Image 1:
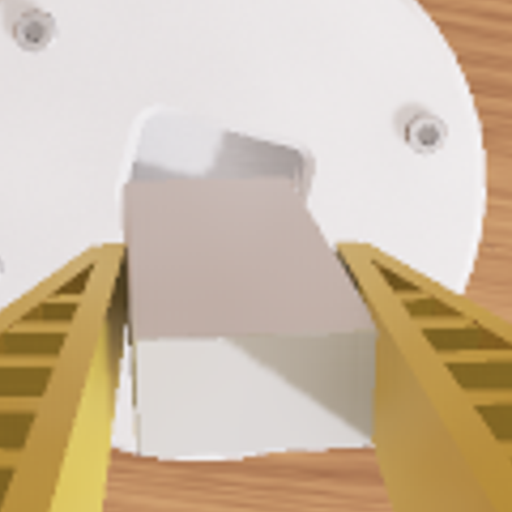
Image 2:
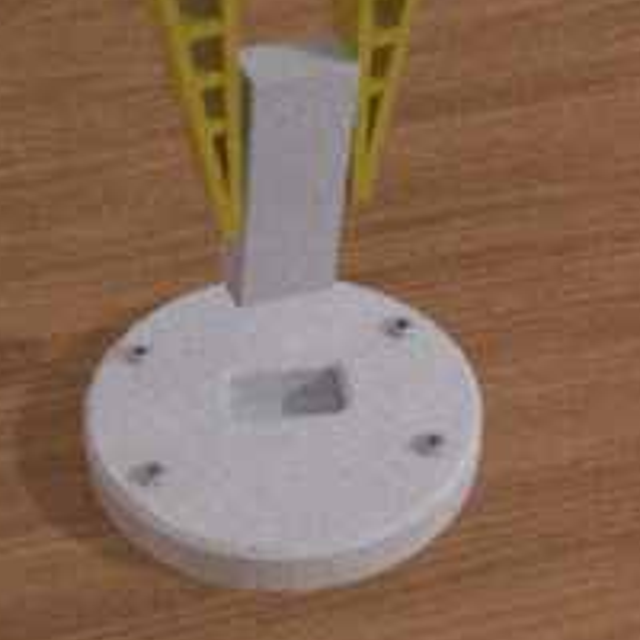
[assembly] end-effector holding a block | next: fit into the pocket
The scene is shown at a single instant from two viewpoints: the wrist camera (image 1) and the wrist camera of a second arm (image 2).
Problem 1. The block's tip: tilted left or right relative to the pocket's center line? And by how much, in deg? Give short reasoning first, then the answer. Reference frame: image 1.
Tip at (207, 222)
30 mm back along its center line: (236, 317)
If it were straight, that would be at (208, 306)
The difference has a component of 27.6 px right
At about 11.45 px/mm, that's 27.6 / 11.45 = 2.4 mm
Its rear end leans asin(2.4 / 30) = 5° that way, so its tip points left
Answer: 5° left

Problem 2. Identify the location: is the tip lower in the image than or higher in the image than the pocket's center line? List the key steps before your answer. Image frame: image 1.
Tip at (207, 222), pocket at (215, 180)
Gap along the axis ≈ 26.5 mm
Pushed straight in, it lands at (207, 172)
Its miss has a component of 8.0 px toward the top of the picture
Scale that way ≈ 7.47 px/mm
Offset = 8.0 / 7.47 = 1.1 mm
Answer: higher

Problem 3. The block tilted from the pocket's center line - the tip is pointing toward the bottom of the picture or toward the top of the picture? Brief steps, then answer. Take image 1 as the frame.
Tip at (207, 222)
30 mm back along its center line: (236, 317)
If it were straight, that would be at (208, 306)
The difference has a component of 11.2 px toward the bottom of the picture
At about 10.86 px/mm, that's 11.2 / 10.86 = 1.0 mm
Its rear end leans asin(1.0 / 30) = 2° that way, so its tip points toward the top of the picture
Answer: up

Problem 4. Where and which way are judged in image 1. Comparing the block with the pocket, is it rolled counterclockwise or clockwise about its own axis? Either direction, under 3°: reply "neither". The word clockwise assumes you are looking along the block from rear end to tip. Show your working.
Across its tip, its midline runs from (122, 224) to (291, 219)
Matched to the pocket, that would run from (124, 202) to (288, 240)
So it's rolled about 15° counterclockwise
Answer: counterclockwise
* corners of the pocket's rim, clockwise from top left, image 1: (146, 111), (309, 153), (282, 247), (121, 206)
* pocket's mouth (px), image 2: (286, 389)
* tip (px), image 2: (276, 282)
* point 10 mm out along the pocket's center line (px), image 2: (285, 351)
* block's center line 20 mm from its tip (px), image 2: (283, 193)
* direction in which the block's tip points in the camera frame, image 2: [-0.06, 0.66, 0.75]
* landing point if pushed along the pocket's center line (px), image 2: (278, 387)

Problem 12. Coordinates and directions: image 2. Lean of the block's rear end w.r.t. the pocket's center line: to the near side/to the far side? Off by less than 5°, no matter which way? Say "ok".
ok
